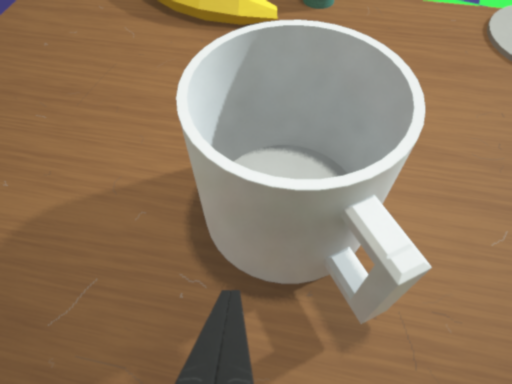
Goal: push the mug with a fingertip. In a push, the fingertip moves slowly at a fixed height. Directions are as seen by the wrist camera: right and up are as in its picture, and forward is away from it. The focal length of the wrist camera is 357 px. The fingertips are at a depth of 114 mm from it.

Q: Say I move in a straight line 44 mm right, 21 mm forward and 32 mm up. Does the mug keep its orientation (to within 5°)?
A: No.
